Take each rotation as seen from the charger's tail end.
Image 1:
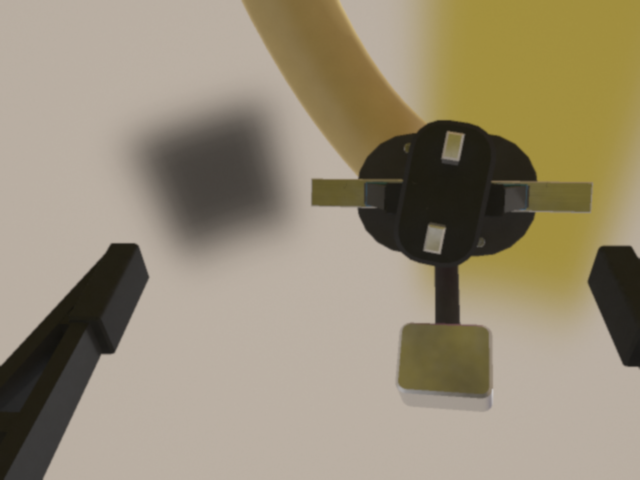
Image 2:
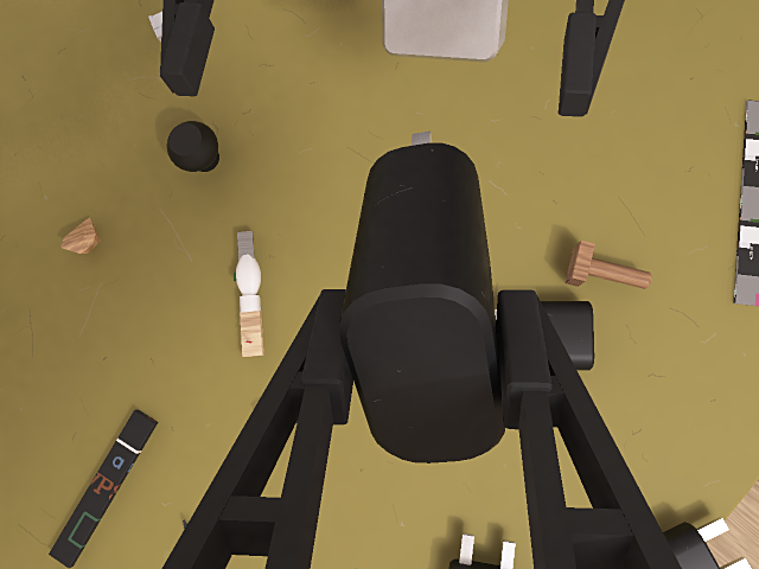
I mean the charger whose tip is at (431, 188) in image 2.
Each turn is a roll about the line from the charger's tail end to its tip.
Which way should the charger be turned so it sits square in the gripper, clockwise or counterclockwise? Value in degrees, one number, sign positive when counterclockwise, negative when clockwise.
-9
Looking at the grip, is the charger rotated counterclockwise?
Yes
